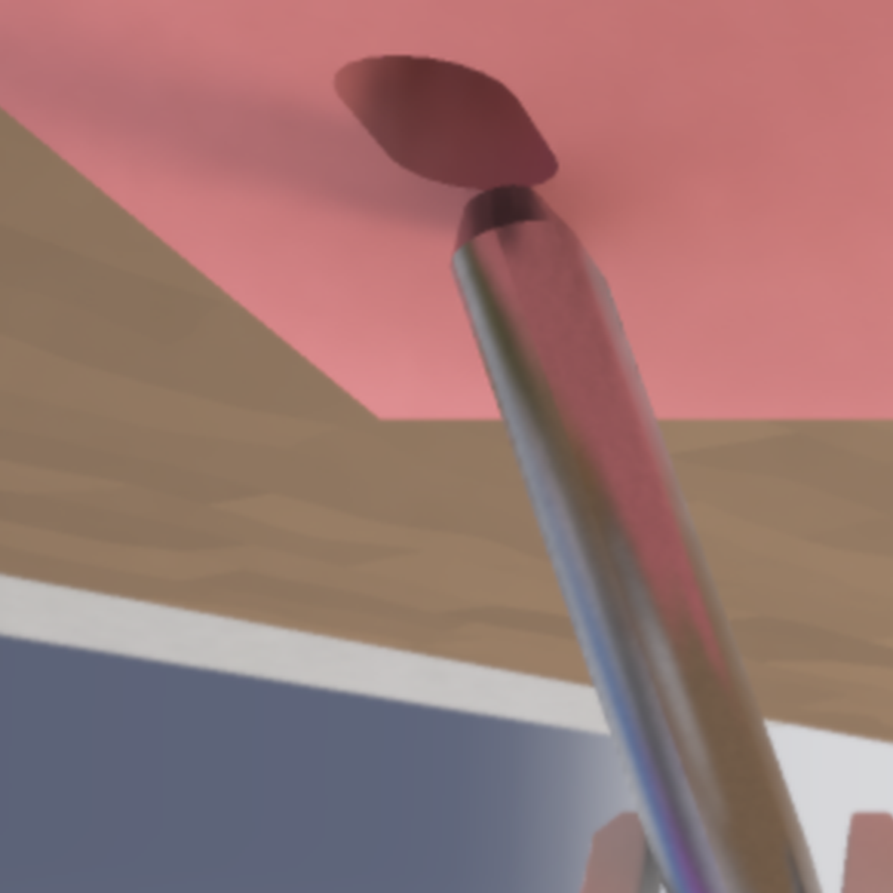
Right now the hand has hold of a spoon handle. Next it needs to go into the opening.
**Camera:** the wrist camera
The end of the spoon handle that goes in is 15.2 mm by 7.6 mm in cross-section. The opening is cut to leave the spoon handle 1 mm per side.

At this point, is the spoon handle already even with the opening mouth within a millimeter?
Yes

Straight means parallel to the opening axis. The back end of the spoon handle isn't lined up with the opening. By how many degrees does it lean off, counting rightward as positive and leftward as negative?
+19.3°

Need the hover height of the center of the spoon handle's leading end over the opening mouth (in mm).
1.0

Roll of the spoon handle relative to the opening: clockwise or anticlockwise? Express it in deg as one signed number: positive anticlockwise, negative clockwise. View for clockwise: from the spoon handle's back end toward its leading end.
0.0

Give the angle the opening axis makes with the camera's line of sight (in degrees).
66.3

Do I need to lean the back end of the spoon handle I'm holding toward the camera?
No.

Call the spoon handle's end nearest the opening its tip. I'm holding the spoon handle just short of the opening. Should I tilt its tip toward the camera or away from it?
Toward the camera.

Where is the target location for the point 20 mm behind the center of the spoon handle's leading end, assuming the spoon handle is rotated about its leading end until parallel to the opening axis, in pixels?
[499, 537]

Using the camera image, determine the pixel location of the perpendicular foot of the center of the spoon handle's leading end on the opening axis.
[450, 144]

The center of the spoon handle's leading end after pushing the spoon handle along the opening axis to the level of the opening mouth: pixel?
[512, 205]

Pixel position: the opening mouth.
[450, 127]

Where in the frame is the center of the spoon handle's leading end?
[512, 220]

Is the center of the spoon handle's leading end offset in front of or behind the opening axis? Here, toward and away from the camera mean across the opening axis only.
Behind

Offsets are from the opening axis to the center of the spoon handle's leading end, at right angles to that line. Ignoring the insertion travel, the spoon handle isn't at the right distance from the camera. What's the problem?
It's too far from the camera.
